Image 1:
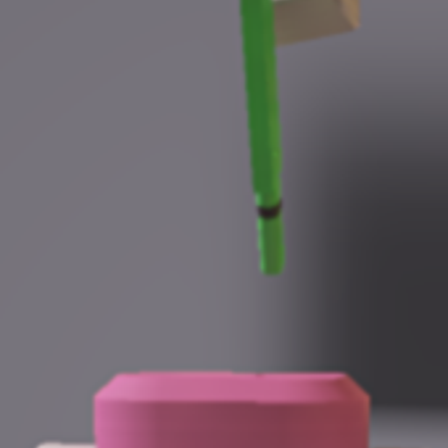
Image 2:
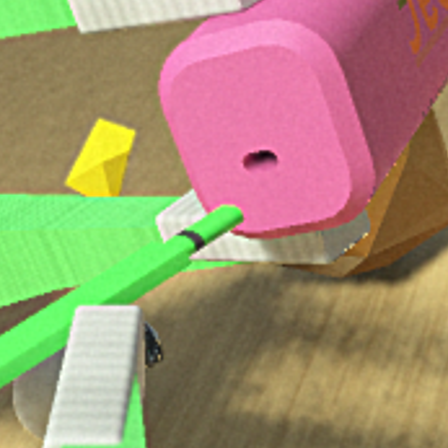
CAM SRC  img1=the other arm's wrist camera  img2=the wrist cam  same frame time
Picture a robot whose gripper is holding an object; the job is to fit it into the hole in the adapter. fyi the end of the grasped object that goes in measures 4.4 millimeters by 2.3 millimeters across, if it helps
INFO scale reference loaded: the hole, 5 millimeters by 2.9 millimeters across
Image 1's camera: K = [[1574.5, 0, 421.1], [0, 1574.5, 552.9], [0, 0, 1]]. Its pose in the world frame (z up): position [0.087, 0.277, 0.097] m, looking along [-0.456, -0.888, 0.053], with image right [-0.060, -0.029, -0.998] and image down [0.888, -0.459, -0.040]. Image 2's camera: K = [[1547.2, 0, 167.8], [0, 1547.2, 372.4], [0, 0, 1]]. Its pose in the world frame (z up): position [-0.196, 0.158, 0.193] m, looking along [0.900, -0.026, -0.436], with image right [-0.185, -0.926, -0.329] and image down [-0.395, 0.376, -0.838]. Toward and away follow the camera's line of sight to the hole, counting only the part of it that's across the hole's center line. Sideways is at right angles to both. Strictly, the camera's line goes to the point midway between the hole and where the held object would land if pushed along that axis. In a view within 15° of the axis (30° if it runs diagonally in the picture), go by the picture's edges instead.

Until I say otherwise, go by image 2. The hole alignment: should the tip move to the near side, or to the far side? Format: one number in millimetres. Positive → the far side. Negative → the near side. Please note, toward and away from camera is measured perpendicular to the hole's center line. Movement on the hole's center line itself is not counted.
-0.9
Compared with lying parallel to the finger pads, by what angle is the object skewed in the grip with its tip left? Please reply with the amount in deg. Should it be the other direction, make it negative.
-47
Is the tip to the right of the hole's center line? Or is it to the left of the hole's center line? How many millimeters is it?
1.5 mm right
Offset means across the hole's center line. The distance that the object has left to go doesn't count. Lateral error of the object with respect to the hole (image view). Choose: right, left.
Right
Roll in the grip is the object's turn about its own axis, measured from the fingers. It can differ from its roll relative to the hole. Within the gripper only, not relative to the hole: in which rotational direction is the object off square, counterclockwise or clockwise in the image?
Counterclockwise
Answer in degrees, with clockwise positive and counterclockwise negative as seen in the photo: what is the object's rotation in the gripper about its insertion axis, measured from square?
-28°
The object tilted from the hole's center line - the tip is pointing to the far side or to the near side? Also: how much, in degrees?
25° to the near side
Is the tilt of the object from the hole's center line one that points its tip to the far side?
no
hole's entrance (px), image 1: [258, 375]
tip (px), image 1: [273, 267]
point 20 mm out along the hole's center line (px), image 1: [256, 190]
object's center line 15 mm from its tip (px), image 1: [265, 135]
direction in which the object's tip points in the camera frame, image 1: [0.00, 0.80, 0.60]
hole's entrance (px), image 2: [260, 161]
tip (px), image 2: [233, 213]
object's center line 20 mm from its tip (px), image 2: [109, 292]
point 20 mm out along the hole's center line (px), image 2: [203, 230]
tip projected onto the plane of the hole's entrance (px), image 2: [265, 173]
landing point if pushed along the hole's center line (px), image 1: [273, 375]
